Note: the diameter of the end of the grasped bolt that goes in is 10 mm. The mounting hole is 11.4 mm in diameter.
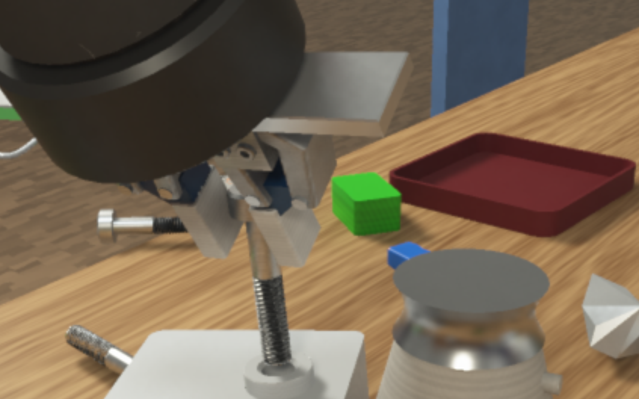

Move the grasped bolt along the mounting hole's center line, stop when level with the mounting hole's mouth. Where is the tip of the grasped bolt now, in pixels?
[278, 365]

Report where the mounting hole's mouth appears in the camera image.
[277, 366]

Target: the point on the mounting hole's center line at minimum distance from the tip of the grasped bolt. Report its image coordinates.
[277, 360]

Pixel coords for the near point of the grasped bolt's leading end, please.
[278, 366]

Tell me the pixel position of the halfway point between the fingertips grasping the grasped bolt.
[261, 242]

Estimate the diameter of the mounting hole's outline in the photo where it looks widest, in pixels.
34

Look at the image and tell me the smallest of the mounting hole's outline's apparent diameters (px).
16

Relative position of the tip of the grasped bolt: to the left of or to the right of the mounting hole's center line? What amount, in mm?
0.1 mm right

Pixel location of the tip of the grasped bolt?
[277, 359]

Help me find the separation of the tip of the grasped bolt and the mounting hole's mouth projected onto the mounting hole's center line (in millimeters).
2.2

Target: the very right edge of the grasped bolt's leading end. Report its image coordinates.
[291, 357]

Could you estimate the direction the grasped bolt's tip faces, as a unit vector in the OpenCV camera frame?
[0.11, 0.91, 0.39]

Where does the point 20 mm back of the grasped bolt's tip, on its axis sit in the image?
[270, 305]
